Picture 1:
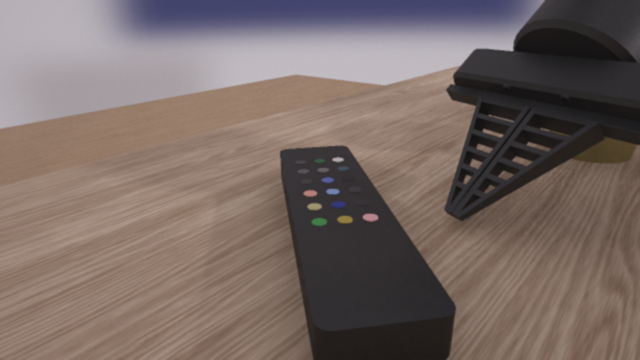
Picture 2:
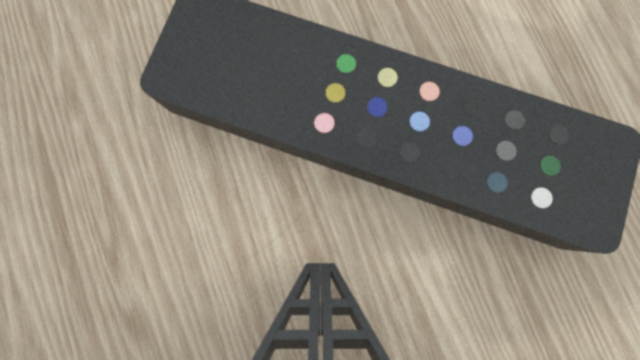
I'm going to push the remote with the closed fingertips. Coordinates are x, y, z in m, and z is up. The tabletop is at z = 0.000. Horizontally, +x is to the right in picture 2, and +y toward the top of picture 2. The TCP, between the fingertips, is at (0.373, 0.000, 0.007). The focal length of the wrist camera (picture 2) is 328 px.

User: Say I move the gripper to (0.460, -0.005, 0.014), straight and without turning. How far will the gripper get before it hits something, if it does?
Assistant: All the way

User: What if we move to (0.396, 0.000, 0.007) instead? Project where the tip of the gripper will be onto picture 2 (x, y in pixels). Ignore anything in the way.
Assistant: (383, 266)

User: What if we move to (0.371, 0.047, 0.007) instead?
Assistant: (314, 143)

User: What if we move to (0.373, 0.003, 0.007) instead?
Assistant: (320, 259)

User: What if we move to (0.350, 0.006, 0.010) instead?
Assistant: (257, 249)

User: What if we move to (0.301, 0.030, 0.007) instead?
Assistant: (134, 185)
